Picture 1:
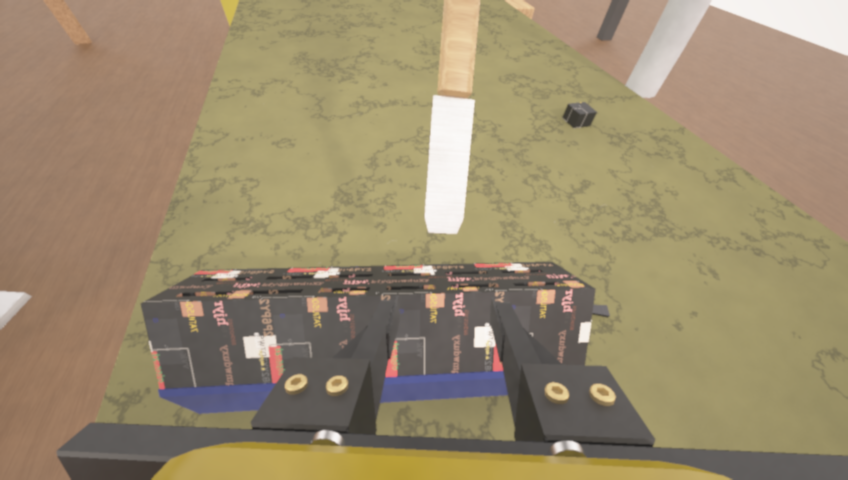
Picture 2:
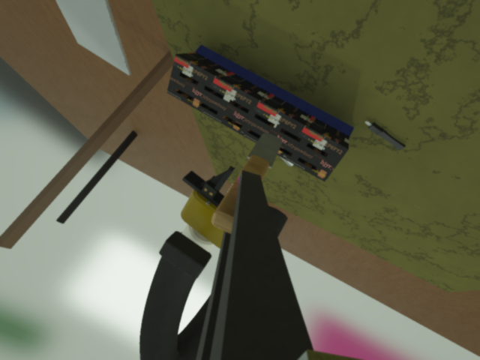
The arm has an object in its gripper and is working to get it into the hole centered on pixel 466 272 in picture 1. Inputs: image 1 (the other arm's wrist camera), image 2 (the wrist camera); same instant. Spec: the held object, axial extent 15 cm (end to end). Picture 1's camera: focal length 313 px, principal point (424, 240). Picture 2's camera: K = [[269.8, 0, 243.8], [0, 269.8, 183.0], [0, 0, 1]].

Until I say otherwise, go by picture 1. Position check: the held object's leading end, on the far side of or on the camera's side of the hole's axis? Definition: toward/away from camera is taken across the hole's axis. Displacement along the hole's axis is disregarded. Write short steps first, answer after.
Picture 1: tip at (442, 232), hole at (466, 272)
Picture 2: tip at (273, 135), hole at (290, 135)
Let g be the gap along the axis, d the offset away from picture 1's camera, and s the offset to the right in picture 1
s ≈ -13.4 mm
In picture 1 it looks 20.4 mm out along the axis: 0.94 g + 0.33 d + 0.01 s = 20.4
In picture 2 it looks 9.1 mm out along the axis: 0.35 g - 0.93 d + 0.13 s = 9.1
Solving: g = 22.9 mm, d = -3.0 mm
Answer: camera's side

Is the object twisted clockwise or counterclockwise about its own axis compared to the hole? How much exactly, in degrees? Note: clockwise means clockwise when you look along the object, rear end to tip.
4° counterclockwise

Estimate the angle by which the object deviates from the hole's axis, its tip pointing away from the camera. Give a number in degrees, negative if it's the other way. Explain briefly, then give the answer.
If it were straight, the object would be seen about 78° from end-on
It's seen about 80° from end-on
Its rear end leans 80 - 78 = 2° away from the camera, so its tip points towards the camera
Answer: -2

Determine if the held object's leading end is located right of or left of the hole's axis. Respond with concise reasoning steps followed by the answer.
Tip at (442, 232), hole at (466, 272)
Gap along the axis ≈ 22.9 mm
Pushed straight in, it lands at (442, 273)
Its miss has a component of 24.4 px left
Scale that way ≈ 1.82 px/mm
Offset = 24.4 / 1.82 = 13.4 mm
Answer: left

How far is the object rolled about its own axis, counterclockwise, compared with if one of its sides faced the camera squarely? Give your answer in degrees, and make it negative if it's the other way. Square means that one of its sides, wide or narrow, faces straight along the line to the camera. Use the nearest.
+13
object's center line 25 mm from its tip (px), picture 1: (446, 185)
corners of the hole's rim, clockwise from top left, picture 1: (444, 271), (486, 270), (488, 273), (446, 274)
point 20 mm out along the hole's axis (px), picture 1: (467, 237)
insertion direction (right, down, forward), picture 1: [0.00, 0.97, 0.24]
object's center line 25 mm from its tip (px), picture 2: (269, 144)
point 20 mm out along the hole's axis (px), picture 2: (286, 141)
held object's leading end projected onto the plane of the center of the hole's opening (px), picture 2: (279, 129)

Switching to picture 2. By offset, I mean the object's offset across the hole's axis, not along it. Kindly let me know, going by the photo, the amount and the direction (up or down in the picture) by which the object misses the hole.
Up, 5.2 mm

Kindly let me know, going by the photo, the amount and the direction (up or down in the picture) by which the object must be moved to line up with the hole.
Down, 5.2 mm

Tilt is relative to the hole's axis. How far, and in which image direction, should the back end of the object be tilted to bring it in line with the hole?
5° to the left

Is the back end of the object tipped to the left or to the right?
right
